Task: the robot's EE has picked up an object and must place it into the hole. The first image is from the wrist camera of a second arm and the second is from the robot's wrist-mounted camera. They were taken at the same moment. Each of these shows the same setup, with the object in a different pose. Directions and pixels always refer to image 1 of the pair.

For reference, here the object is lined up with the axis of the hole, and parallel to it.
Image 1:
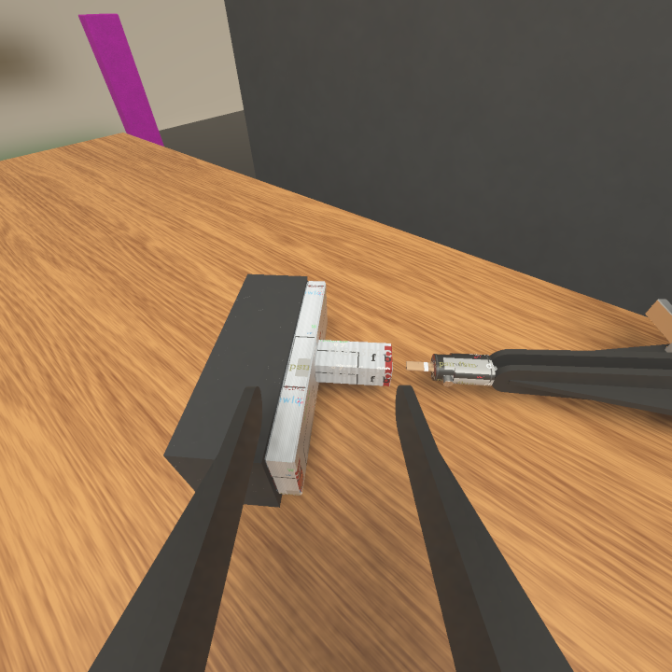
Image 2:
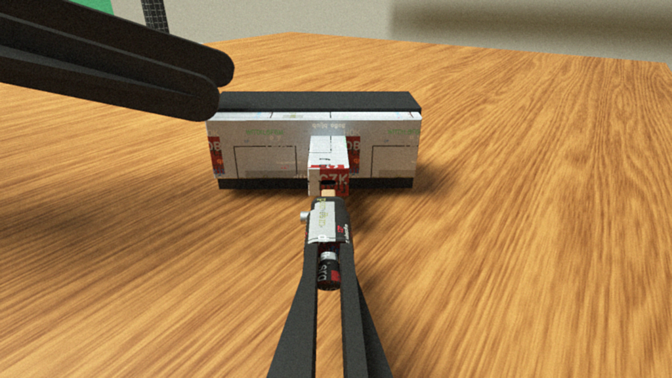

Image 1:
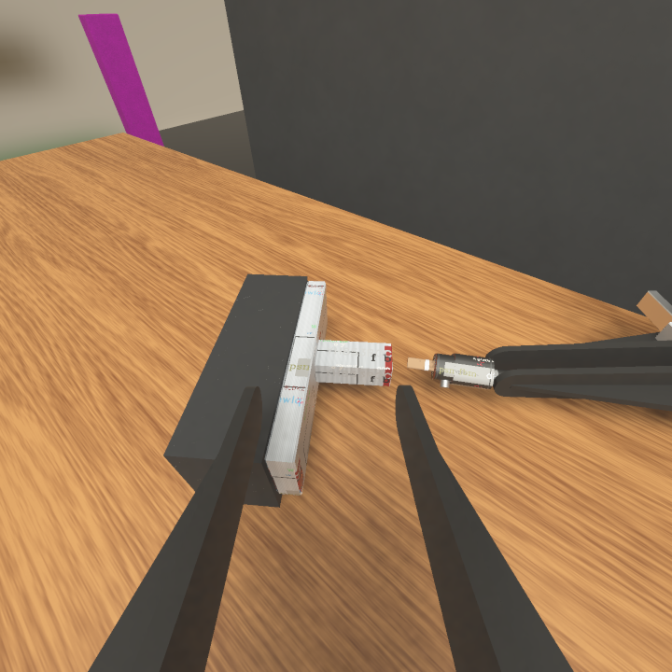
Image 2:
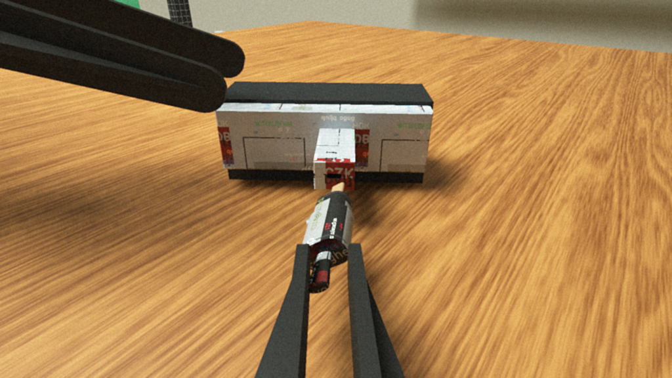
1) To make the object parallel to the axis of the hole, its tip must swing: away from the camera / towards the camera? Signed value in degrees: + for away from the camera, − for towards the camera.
-1

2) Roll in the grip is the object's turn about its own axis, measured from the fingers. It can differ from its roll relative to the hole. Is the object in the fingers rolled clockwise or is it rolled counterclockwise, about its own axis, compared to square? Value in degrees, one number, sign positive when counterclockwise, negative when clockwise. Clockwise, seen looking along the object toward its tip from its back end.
32
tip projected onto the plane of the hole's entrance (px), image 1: [390, 361]

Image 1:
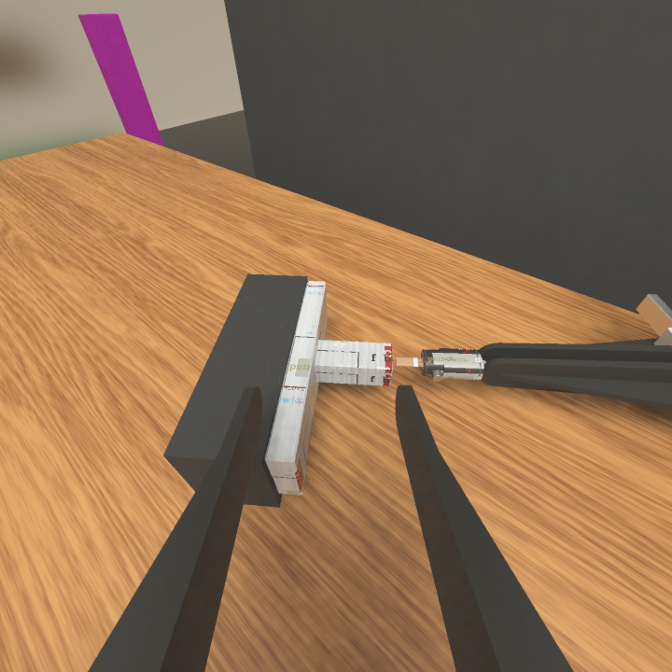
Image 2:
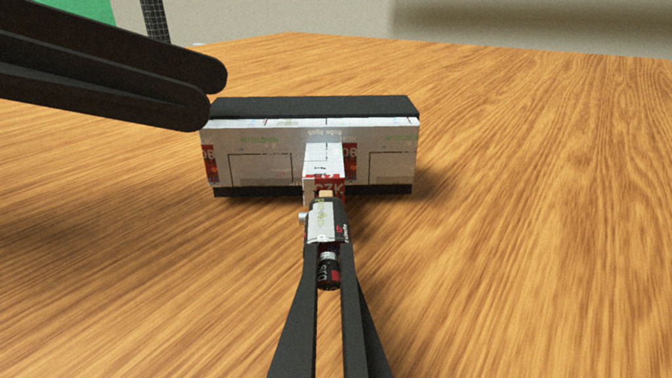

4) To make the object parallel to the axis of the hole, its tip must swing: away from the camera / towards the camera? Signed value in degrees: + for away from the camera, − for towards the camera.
0

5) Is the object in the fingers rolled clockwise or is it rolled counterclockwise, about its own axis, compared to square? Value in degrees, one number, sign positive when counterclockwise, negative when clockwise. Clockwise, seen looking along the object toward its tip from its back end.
0
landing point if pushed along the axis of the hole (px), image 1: [391, 361]

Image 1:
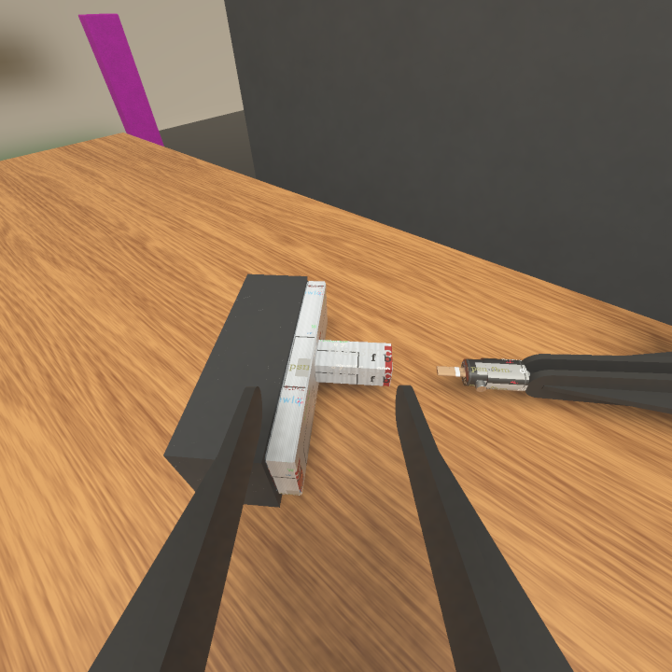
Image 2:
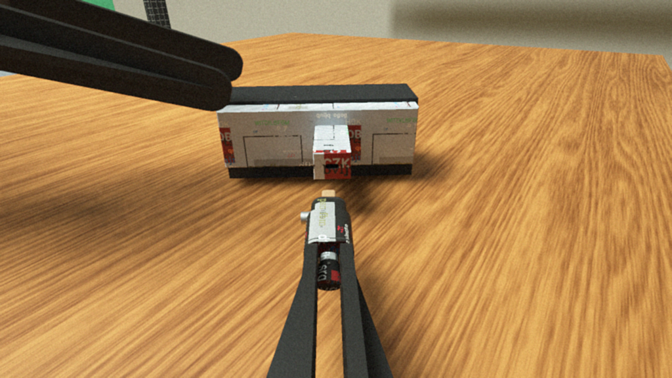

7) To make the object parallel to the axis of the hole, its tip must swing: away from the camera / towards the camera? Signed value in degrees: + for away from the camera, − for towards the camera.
0

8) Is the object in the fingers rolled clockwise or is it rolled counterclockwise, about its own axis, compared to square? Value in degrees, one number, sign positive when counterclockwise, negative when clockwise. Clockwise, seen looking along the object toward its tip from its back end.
0
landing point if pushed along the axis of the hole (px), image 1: [390, 368]

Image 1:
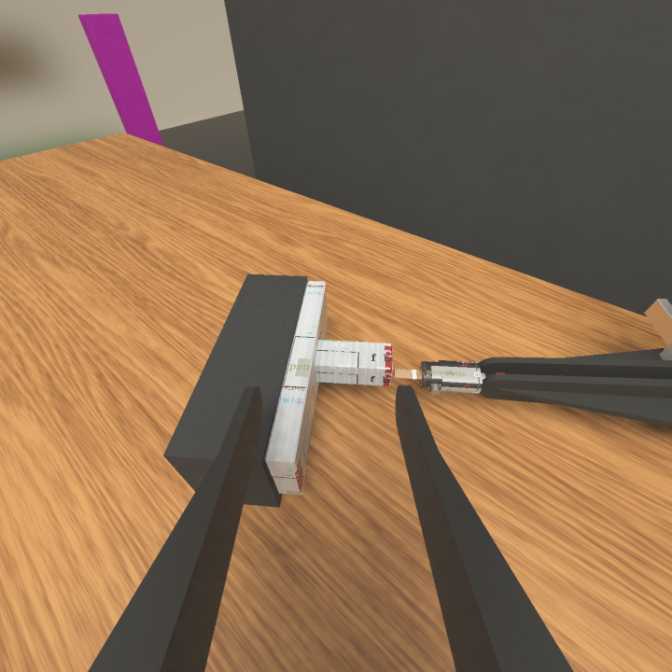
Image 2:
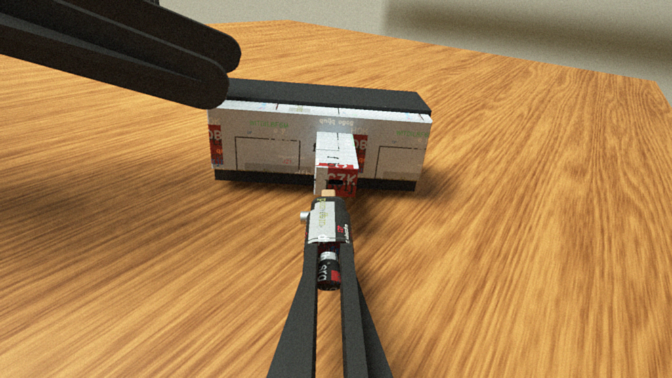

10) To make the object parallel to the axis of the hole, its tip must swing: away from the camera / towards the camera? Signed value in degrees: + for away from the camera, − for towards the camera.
-1

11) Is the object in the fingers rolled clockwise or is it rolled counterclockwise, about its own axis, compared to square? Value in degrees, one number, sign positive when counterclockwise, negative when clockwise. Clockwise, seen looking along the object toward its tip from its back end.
0
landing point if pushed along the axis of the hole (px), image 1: [390, 373]
